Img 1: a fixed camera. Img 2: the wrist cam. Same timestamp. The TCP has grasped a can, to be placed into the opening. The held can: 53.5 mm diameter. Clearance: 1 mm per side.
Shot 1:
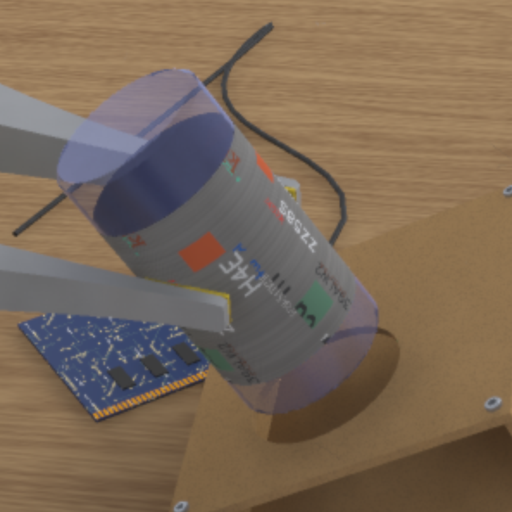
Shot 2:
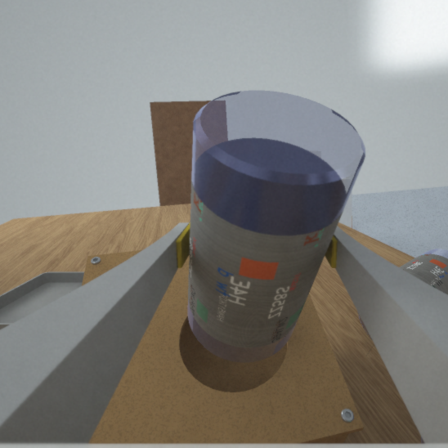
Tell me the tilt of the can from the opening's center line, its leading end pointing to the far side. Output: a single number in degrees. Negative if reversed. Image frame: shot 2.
3
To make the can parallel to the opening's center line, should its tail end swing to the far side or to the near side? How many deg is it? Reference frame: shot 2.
Far side, 3 deg
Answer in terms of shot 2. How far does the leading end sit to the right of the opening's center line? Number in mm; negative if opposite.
3.3
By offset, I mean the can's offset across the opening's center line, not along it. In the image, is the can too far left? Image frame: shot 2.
No
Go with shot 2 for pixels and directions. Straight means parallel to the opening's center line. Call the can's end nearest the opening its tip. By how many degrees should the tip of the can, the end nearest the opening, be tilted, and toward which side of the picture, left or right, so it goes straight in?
5° to the right
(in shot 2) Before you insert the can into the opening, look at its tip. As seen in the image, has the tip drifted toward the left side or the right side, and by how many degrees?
The left side, 5 degrees
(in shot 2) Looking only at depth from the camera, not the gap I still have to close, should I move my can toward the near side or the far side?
Toward the near side.
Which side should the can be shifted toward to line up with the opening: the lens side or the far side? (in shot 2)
the lens side
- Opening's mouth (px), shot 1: [324, 383]
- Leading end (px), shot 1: [312, 354]
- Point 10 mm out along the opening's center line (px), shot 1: [309, 361]
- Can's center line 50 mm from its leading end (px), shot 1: [224, 247]
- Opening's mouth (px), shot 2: [234, 336]
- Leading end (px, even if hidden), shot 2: [241, 310]
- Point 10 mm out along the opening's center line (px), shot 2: [234, 325]
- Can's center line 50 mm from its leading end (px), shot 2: [256, 243]
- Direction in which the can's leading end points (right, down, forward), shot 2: [-0.14, 0.75, 0.65]
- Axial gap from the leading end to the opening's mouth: 14.8 mm
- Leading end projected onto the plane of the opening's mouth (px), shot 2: [240, 327]
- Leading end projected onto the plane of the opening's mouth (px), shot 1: [334, 388]
